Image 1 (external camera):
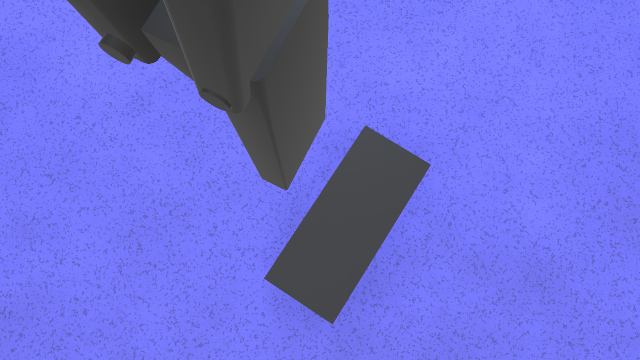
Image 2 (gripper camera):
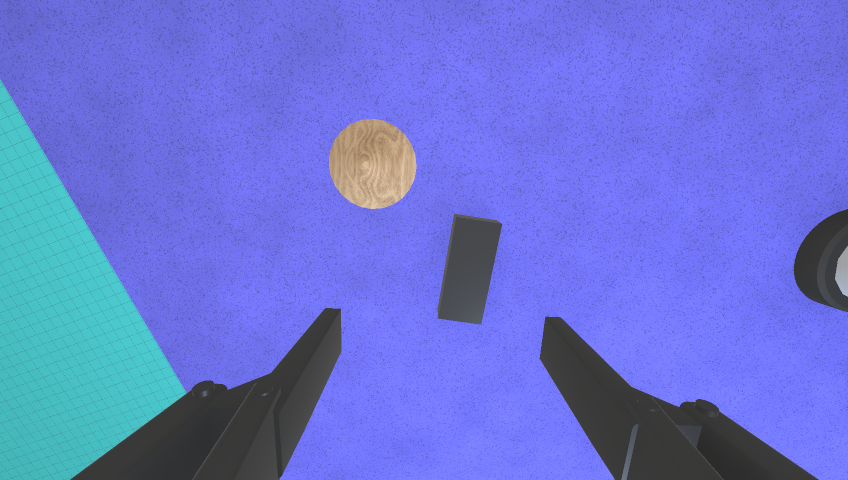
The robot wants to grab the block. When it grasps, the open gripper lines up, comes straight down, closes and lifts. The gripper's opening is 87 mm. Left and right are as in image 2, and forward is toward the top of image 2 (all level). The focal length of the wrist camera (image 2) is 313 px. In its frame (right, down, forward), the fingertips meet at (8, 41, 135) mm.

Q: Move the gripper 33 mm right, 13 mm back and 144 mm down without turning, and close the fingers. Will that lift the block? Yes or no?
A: Yes

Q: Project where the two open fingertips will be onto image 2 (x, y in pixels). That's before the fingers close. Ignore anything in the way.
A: (421, 263) and (519, 267)

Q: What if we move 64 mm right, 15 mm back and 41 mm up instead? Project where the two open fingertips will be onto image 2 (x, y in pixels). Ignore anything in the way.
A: (515, 438) and (791, 448)

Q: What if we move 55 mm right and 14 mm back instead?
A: (468, 359) and (665, 366)

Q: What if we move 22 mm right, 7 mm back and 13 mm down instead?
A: (395, 330) and (577, 337)

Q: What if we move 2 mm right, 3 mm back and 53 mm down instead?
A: (367, 292) and (513, 297)
